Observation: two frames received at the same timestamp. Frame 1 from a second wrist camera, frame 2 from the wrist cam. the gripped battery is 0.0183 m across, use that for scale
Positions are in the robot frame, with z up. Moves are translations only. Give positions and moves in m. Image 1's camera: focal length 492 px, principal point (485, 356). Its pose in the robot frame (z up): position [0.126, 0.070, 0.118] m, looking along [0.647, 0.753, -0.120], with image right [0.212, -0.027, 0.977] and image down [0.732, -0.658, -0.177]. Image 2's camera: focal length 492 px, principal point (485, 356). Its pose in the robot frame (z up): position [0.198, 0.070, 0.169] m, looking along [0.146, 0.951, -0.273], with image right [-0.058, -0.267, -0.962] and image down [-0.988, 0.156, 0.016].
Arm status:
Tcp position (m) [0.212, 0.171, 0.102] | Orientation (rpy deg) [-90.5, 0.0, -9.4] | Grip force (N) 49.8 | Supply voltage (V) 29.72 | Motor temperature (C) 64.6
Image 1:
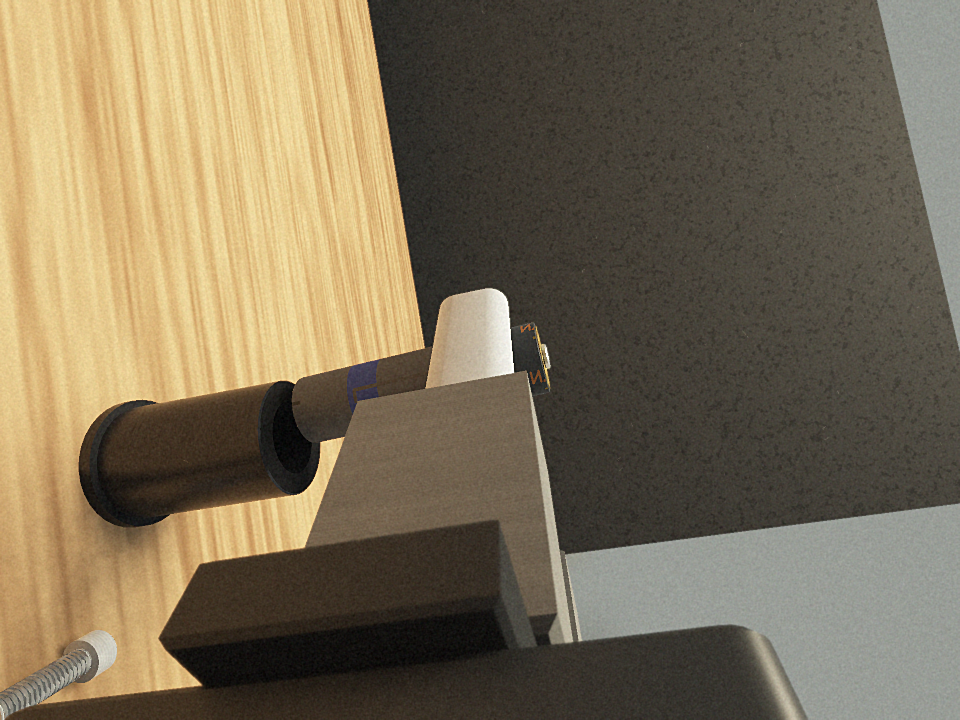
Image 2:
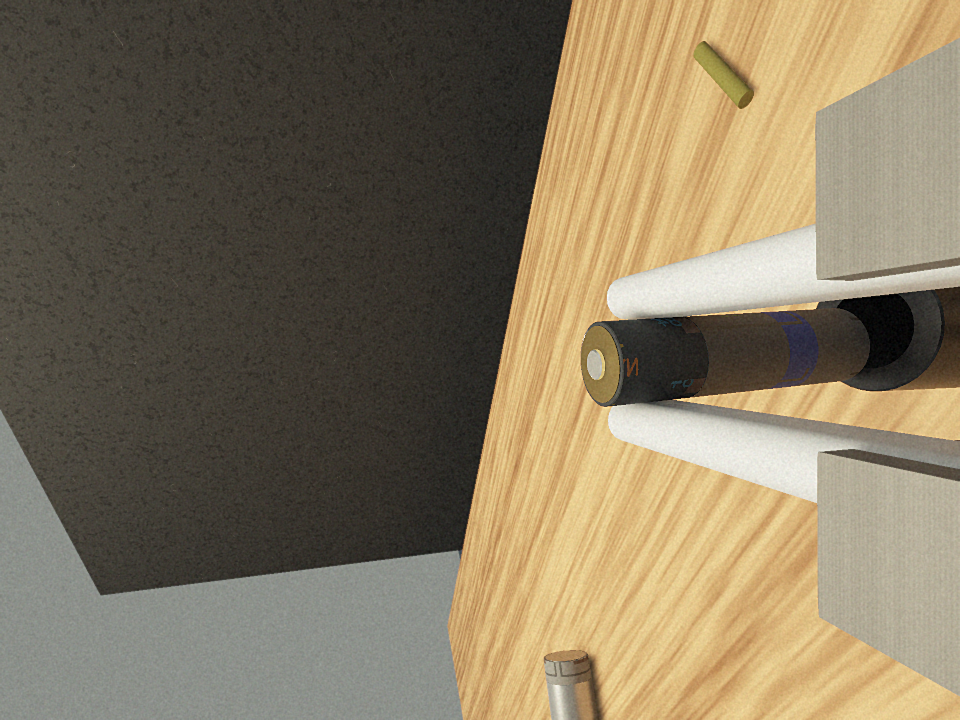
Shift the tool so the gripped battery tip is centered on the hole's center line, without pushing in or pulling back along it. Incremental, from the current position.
[0.003, -0.006, 0.000]
